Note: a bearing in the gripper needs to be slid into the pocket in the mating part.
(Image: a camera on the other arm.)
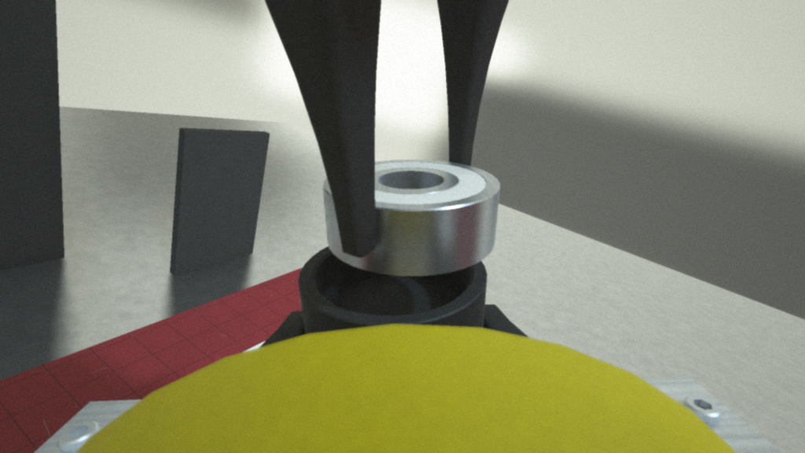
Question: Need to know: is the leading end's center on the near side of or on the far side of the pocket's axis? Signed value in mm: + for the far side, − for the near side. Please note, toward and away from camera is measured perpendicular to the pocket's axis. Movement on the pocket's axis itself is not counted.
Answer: -3.6
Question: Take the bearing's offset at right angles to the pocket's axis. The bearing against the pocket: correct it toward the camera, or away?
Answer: away
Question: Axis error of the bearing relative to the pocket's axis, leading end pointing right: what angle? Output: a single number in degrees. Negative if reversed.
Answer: -1
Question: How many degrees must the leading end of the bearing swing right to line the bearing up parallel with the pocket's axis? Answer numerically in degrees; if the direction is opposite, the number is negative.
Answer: 1
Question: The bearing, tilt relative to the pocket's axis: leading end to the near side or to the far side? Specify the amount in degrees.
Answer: 0°
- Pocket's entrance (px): (393, 267)
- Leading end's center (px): (410, 234)
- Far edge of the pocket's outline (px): (393, 236)
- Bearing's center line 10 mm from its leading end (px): (410, 199)
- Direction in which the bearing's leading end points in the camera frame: [0.00, 0.92, 0.39]
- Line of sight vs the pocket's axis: 61°
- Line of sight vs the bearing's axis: 66°
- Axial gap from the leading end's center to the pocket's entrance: 11.9 mm
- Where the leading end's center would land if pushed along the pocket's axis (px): (411, 273)
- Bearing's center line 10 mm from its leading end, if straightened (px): (410, 199)
